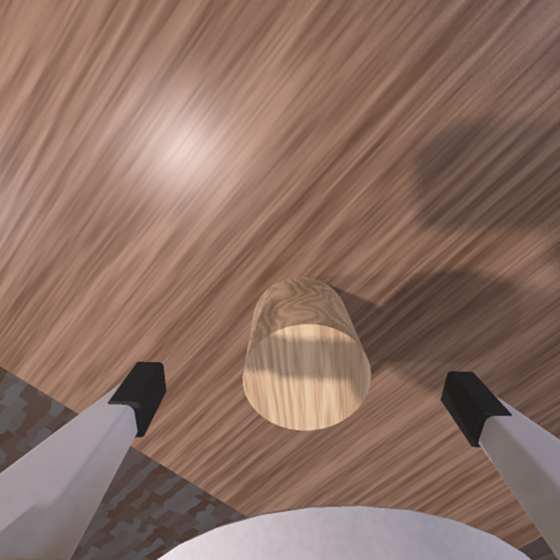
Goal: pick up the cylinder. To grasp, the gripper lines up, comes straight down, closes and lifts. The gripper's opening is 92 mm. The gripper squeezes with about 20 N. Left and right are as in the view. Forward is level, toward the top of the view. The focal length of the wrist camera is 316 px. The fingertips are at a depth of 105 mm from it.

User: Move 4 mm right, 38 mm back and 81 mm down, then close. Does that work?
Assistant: Yes.

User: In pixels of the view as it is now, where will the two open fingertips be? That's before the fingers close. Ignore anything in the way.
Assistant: [226, 344] and [375, 349]

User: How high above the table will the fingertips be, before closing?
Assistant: 37 mm

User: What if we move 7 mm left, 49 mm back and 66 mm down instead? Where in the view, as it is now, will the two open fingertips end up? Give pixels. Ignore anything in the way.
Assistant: [202, 375] and [361, 380]

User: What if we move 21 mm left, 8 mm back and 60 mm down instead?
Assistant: [167, 316] and [345, 321]

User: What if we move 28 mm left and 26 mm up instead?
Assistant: [21, 441] and [382, 452]

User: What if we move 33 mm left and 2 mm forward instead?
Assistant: [64, 373] and [343, 381]

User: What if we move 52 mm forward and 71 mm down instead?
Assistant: [202, 195] and [392, 201]

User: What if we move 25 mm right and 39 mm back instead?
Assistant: [245, 464] and [491, 471]

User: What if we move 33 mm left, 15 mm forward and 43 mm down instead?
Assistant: [121, 287] and [329, 294]
